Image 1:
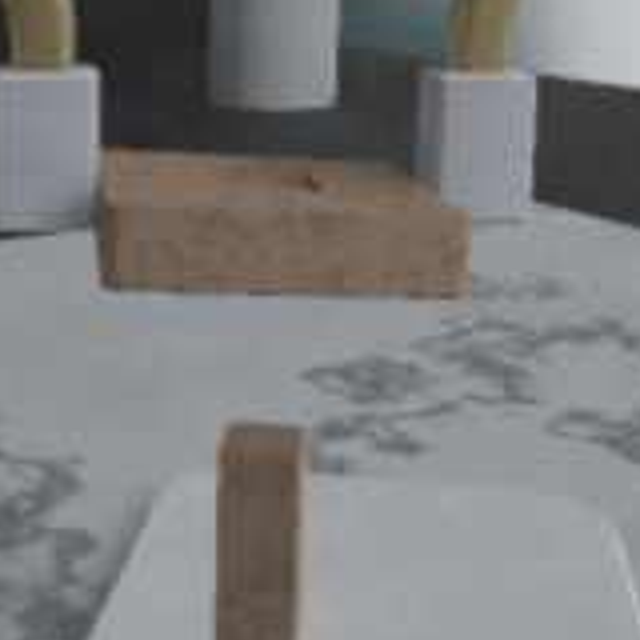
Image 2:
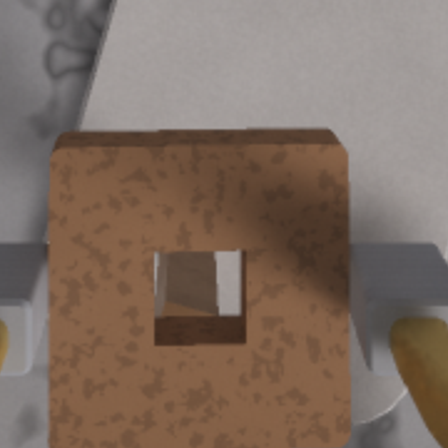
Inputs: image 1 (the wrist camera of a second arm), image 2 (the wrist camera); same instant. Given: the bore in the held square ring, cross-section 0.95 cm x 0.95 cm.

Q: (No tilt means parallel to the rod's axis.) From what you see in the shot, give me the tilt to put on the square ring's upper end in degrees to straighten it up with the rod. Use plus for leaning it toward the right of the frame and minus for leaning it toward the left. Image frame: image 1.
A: -3°

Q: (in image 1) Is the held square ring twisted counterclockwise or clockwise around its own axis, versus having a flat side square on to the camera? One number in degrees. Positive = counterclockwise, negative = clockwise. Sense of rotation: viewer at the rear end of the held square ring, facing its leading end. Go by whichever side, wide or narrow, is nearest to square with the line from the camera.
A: 9

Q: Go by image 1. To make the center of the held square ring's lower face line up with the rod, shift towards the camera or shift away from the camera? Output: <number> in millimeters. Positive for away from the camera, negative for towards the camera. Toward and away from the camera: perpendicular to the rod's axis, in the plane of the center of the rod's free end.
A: -13.0

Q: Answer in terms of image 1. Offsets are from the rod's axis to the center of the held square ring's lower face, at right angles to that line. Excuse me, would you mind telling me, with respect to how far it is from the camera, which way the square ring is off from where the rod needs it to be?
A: Too far from the camera

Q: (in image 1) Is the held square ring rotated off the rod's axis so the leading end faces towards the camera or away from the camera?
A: towards

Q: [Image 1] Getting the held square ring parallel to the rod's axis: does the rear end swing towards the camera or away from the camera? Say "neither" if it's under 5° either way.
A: neither

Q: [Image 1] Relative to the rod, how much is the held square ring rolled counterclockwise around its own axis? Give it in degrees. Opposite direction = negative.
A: 16

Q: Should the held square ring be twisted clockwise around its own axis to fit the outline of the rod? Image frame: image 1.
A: yes

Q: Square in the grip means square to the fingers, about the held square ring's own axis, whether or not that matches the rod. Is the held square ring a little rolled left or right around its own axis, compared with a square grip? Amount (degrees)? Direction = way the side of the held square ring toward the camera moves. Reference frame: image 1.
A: 0°

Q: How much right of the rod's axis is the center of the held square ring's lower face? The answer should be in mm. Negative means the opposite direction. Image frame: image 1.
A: -0.6
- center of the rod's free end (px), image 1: (263, 438)
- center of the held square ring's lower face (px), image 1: (261, 254)
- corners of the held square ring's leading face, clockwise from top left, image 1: (92, 216), (381, 226), (470, 301), (100, 292)
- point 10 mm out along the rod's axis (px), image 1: (266, 324)
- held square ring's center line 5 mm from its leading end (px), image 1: (265, 202)
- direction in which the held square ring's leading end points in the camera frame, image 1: [-0.07, 0.99, 0.08]
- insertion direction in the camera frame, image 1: [-0.02, 0.99, 0.11]
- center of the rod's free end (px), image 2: (184, 335)
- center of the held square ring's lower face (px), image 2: (196, 271)
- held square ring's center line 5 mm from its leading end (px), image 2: (199, 290)
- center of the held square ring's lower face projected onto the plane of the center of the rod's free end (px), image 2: (196, 229)
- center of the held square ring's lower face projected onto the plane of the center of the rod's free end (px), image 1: (258, 385)
